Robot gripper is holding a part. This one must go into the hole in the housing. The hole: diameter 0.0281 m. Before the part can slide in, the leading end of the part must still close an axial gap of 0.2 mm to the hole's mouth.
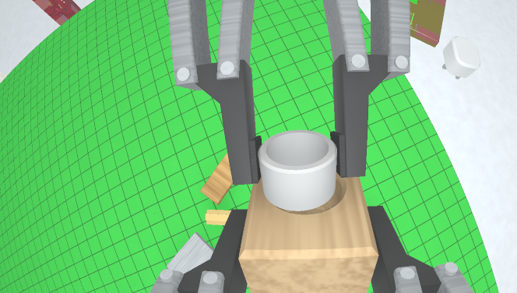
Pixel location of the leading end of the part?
x=299, y=185
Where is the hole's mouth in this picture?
x=305, y=185
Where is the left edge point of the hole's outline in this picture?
x=269, y=186
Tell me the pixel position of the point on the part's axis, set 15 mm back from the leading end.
x=297, y=152
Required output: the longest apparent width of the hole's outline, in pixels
73 px
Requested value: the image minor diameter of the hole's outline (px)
47 px
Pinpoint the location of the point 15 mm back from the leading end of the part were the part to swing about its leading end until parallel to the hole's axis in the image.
x=297, y=152
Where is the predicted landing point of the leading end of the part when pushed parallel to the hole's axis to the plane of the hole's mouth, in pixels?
x=299, y=185
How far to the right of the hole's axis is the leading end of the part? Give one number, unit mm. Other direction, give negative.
-2
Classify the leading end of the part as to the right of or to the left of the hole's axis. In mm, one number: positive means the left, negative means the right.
+2
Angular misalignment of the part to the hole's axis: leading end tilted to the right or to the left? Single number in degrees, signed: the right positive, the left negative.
0
